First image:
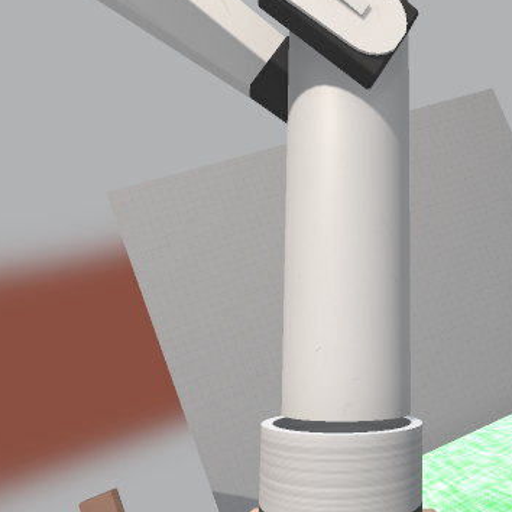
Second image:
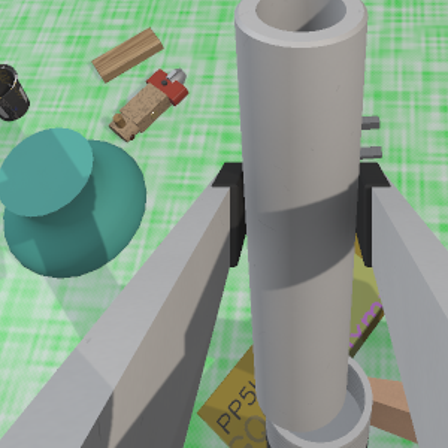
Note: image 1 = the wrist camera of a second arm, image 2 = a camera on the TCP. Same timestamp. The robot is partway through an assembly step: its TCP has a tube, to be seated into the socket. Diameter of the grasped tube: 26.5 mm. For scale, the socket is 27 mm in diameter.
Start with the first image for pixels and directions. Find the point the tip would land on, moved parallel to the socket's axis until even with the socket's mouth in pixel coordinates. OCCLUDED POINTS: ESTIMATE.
(346, 417)
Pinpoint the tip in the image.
(346, 412)
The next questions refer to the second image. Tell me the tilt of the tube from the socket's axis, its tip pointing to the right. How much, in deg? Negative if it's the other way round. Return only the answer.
1
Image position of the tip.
(301, 385)
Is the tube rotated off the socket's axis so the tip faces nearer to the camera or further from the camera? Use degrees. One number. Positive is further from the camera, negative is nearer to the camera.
0
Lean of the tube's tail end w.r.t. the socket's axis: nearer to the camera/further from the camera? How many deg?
0°
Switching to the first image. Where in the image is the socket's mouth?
(342, 421)
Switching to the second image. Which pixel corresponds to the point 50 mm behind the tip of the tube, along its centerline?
(301, 269)
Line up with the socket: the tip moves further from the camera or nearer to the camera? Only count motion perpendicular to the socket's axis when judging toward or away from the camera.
Nearer
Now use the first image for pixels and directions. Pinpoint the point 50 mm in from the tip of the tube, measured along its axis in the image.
(348, 179)
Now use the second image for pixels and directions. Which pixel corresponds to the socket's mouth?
(318, 394)
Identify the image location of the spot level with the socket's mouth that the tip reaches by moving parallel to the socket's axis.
(301, 387)
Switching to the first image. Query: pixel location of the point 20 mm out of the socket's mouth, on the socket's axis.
(343, 319)
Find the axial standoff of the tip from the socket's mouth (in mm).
0.9 mm
